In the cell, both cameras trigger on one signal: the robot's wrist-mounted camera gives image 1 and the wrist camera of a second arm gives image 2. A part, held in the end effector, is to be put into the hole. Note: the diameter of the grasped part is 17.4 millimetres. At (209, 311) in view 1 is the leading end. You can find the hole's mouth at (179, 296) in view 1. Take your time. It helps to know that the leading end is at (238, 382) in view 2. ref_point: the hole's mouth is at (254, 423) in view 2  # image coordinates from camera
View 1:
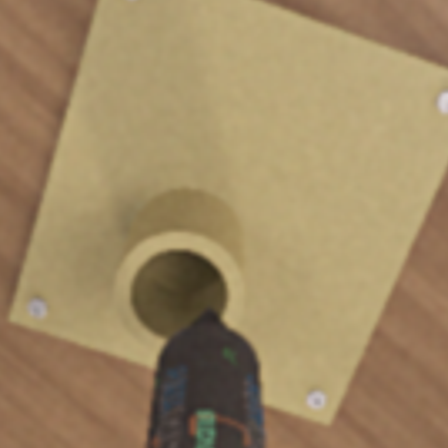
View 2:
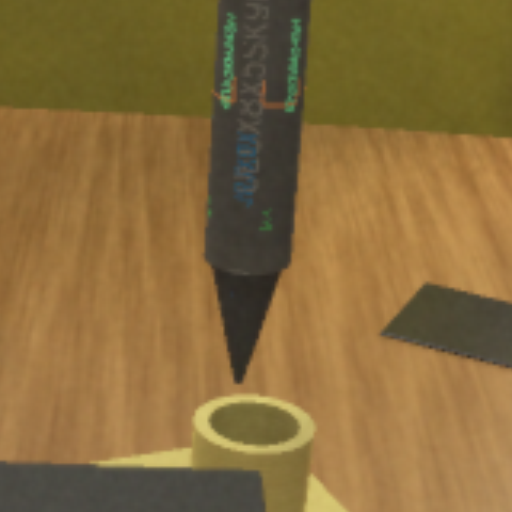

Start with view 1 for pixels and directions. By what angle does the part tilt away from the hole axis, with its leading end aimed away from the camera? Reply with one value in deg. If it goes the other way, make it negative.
0
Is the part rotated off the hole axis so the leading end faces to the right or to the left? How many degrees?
1° left
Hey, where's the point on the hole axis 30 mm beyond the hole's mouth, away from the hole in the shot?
(169, 358)
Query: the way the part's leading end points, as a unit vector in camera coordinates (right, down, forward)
[0.04, -0.50, 0.87]
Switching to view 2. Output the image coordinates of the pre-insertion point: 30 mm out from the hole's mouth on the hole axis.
(266, 288)
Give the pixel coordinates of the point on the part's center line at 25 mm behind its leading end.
(246, 268)
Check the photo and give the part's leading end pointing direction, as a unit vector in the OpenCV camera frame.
[-0.03, 0.90, 0.43]
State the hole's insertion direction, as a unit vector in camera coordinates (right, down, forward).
[-0.03, 0.89, 0.45]
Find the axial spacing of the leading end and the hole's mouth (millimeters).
6.9
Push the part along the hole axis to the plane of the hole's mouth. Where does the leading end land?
(235, 411)
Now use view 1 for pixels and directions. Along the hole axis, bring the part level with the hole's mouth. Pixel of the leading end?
(210, 298)
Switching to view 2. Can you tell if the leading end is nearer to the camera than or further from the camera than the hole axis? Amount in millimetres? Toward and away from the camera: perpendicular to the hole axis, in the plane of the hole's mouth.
4.4 mm further
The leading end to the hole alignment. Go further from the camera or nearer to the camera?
nearer
